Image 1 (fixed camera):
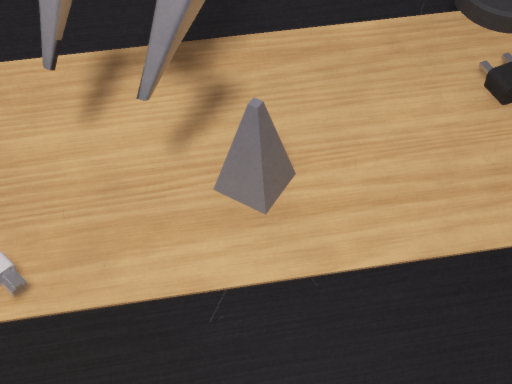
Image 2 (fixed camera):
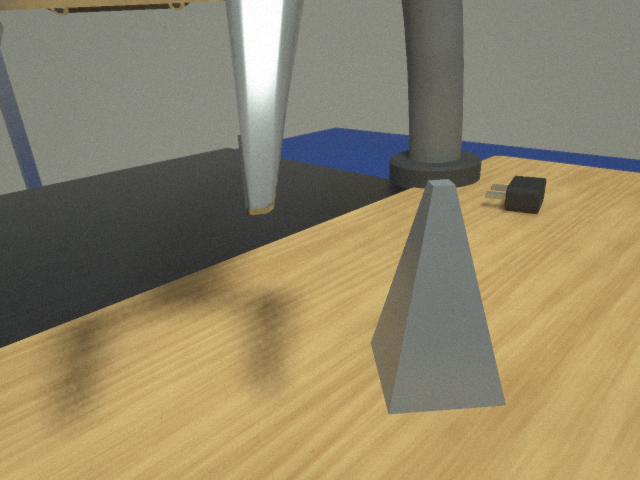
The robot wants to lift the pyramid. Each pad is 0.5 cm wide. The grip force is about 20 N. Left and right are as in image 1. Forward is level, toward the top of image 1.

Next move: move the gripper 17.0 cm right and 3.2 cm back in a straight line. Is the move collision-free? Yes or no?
Yes
